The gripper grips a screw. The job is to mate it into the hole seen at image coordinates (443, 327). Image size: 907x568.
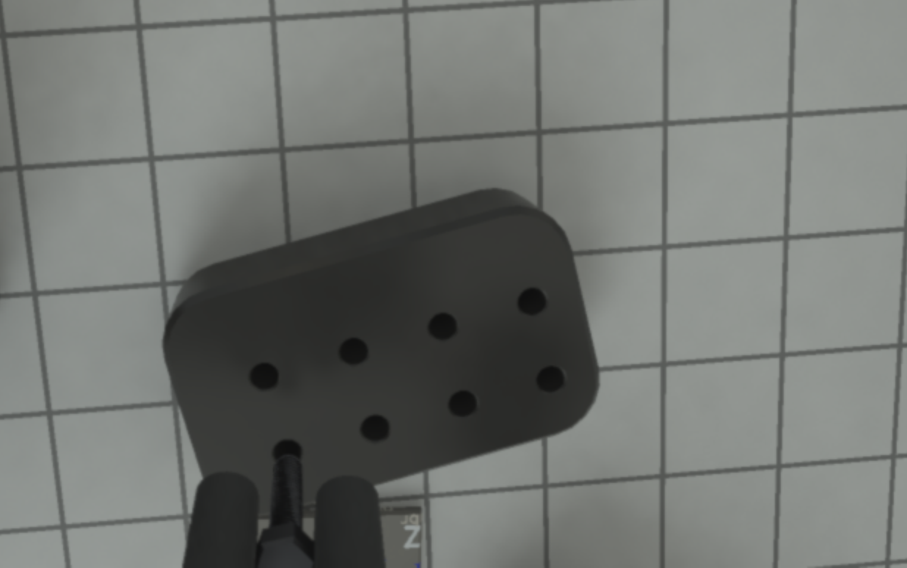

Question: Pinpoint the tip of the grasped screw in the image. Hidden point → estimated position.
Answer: (288, 468)
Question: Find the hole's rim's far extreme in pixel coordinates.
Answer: (446, 340)
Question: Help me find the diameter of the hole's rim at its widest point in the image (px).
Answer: 29
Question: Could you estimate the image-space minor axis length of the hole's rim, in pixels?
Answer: 27
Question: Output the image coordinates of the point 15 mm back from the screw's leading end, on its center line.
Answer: (285, 529)
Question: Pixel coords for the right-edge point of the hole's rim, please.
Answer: (457, 323)
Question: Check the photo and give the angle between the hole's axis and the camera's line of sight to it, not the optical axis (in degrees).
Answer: 26
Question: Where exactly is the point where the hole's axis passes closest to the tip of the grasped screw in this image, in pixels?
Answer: (462, 362)
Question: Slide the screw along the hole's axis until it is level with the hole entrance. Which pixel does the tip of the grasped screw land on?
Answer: (287, 422)
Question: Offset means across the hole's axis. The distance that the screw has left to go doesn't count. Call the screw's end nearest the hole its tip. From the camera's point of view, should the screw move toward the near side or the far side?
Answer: Toward the near side.
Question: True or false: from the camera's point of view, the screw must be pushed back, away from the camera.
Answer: False
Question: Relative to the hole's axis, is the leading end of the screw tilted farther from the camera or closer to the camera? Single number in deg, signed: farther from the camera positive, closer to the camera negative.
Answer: 2
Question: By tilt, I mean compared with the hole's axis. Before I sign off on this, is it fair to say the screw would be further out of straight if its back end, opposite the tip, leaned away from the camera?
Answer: No
